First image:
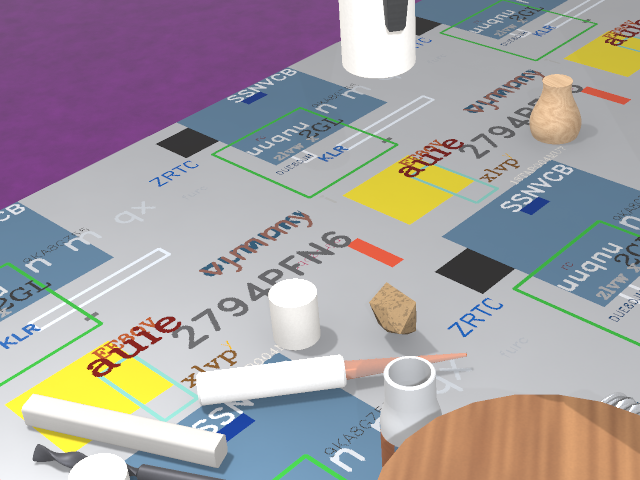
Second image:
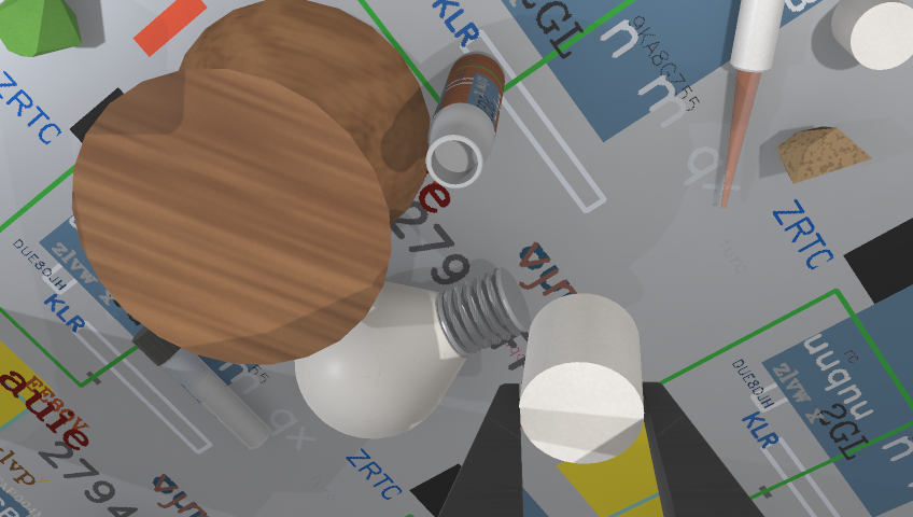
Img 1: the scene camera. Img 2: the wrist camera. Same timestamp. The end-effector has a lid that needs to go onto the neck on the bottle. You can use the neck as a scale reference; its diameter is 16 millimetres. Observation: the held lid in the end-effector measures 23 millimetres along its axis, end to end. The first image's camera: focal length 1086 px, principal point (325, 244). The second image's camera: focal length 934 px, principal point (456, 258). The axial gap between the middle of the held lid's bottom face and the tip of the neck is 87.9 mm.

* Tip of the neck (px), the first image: (409, 372)
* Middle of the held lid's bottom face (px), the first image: (378, 61)
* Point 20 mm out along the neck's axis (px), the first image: (408, 320)
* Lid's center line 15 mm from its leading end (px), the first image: (377, 12)
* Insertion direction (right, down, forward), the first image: [0.07, 0.83, 0.56]
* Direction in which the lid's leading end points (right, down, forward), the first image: [0.06, 0.80, 0.59]
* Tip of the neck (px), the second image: (454, 162)
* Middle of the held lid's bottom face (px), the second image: (583, 340)
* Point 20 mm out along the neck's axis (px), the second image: (446, 190)
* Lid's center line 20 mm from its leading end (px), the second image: (581, 402)
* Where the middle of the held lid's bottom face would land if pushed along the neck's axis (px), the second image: (576, 170)
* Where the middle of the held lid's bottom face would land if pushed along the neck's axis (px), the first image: (389, 306)

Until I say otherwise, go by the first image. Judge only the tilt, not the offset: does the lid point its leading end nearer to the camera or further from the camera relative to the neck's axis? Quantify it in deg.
Further, 2 deg

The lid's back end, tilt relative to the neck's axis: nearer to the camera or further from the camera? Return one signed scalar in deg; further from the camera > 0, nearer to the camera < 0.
-2

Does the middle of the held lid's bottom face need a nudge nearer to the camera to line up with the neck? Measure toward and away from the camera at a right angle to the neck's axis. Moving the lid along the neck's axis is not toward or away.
Yes

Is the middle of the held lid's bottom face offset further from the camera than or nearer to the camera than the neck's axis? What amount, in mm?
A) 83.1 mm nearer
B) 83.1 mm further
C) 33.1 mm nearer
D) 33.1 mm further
D
